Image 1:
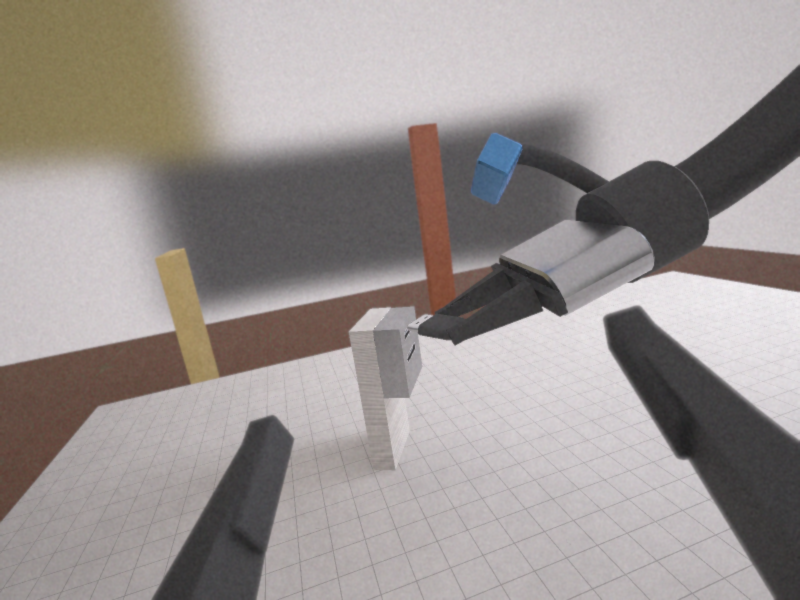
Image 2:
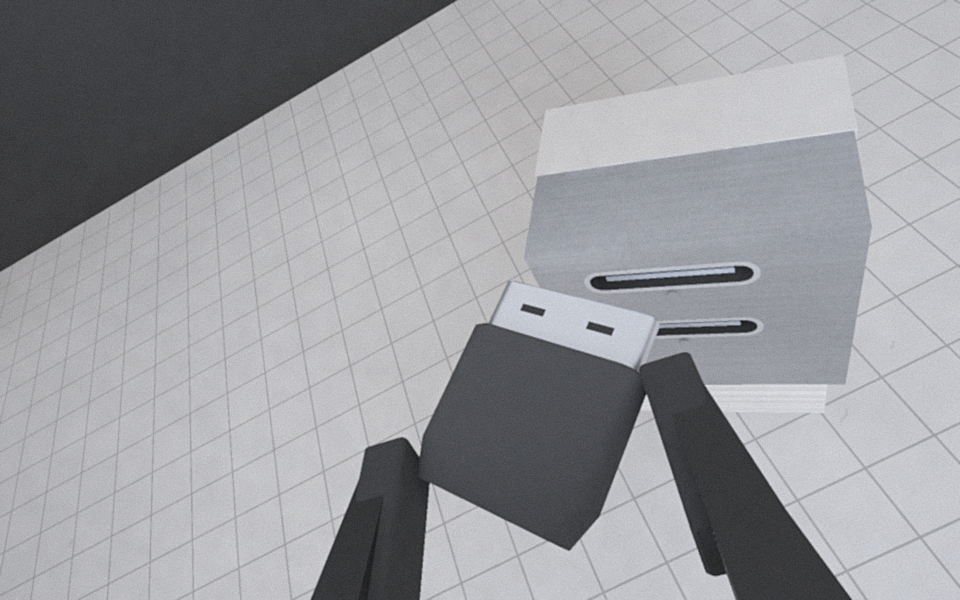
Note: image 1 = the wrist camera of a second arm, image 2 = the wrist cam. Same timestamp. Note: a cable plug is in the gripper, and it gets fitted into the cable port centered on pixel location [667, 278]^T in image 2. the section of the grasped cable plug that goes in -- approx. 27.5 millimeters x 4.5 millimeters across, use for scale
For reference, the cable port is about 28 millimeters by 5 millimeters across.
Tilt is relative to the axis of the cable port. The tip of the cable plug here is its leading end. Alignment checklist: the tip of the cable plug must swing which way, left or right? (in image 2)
left

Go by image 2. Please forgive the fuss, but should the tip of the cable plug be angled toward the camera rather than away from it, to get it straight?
No

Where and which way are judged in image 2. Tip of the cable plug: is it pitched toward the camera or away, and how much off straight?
Toward, 10°

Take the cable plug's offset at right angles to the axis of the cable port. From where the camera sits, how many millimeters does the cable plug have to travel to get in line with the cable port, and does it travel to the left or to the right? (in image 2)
14.5 mm, to the right

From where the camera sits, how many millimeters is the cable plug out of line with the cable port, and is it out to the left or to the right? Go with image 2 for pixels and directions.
14.5 mm, to the left

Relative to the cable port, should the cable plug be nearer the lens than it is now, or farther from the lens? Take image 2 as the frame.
Farther
